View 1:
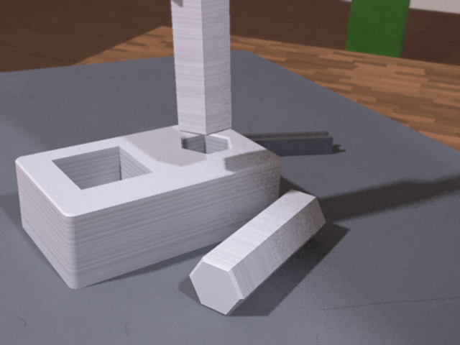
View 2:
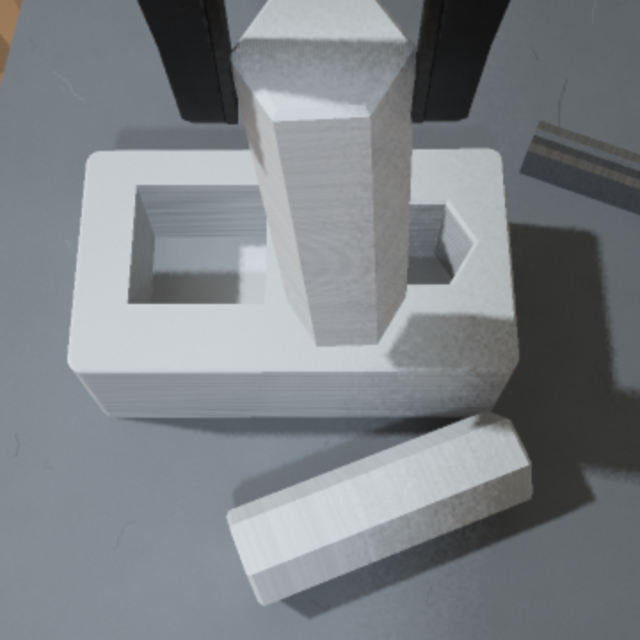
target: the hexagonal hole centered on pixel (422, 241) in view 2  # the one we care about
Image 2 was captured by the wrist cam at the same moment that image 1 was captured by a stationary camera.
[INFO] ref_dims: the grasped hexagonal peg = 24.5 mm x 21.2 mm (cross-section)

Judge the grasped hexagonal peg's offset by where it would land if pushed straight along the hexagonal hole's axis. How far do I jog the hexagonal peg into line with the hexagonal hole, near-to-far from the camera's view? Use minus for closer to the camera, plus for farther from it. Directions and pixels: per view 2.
+28.5 mm
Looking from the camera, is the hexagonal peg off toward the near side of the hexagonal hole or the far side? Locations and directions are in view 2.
Near side
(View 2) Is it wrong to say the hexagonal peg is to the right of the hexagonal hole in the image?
Yes
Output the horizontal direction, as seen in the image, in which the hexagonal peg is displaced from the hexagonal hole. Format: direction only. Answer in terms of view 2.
left
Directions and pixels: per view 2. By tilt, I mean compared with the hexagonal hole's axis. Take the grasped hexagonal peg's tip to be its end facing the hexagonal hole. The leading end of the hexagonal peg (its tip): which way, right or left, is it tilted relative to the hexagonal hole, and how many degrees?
Right, 4°
